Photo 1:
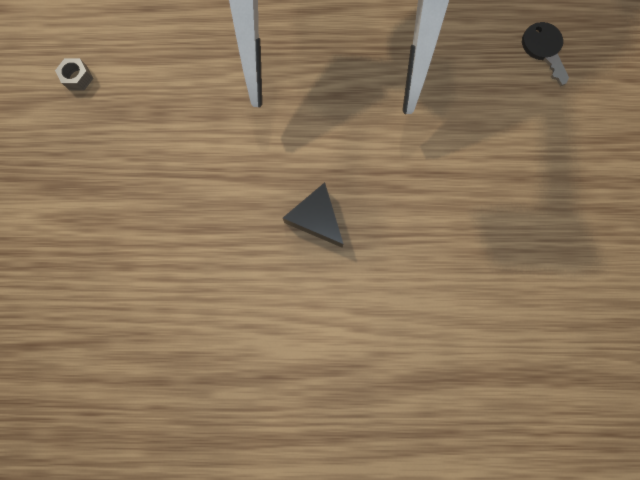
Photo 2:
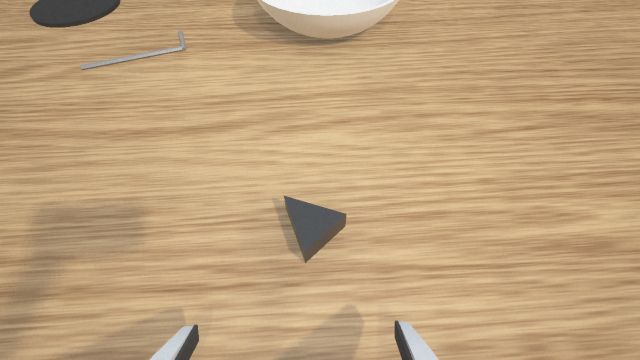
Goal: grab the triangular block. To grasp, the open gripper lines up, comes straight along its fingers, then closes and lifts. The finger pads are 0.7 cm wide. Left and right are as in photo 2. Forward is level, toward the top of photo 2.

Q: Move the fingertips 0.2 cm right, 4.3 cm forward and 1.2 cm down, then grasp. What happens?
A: It slips out of the fingers as they lift.
